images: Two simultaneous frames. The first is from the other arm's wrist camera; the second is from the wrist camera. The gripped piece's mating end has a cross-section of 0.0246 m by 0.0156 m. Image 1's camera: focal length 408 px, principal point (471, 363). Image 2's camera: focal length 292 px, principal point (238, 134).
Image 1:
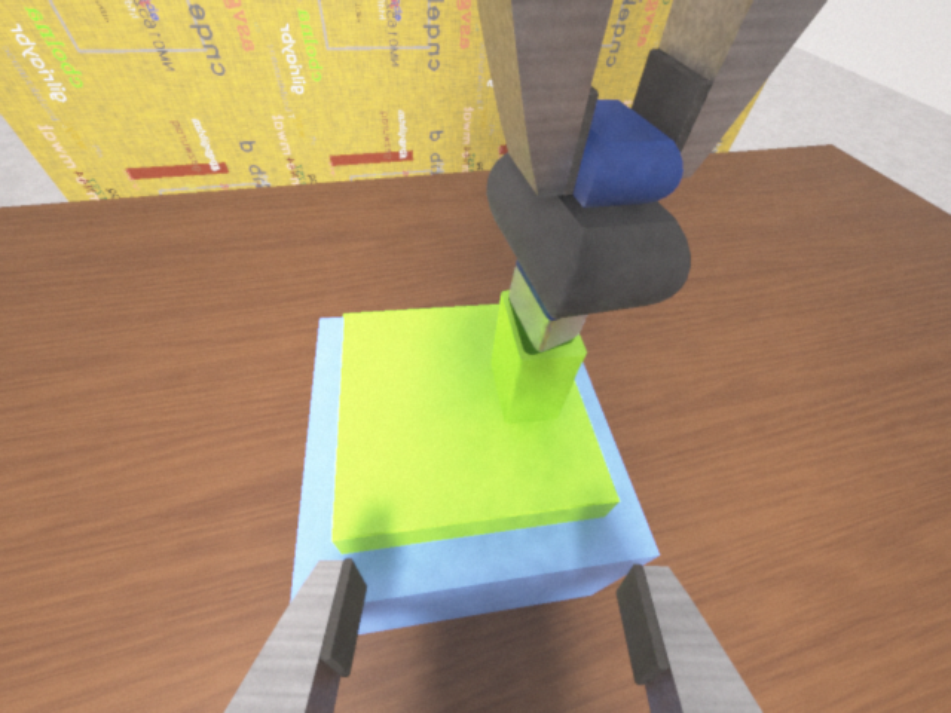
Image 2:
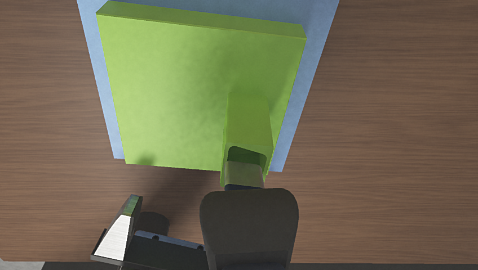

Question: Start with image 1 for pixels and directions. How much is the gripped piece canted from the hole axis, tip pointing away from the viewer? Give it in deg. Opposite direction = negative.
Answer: -2

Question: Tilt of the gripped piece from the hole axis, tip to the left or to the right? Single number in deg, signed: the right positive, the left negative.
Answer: -2

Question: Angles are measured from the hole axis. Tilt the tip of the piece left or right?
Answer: Right

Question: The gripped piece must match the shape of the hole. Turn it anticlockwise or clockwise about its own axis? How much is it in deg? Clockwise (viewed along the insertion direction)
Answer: clockwise, 8°

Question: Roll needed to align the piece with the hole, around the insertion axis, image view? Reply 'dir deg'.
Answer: cw 8

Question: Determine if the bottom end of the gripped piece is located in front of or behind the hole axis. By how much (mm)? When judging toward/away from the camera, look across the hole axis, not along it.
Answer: in front, 2.8 mm
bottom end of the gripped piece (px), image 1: (544, 319)
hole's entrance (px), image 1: (541, 321)
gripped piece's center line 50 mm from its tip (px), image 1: (604, 143)
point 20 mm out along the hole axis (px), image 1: (556, 269)
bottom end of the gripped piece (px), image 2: (243, 178)
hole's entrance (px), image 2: (245, 168)
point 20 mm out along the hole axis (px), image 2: (246, 206)
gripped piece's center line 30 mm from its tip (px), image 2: (248, 242)
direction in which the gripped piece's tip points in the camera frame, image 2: [-0.05, -0.66, 0.75]
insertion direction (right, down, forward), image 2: [0.00, -0.67, 0.74]
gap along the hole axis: 3.7 mm
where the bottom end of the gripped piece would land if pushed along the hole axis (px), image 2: (243, 172)
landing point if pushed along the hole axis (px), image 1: (542, 328)

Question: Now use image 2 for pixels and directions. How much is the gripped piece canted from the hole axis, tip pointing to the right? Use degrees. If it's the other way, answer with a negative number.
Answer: -3

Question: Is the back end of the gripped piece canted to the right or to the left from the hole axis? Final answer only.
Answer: right
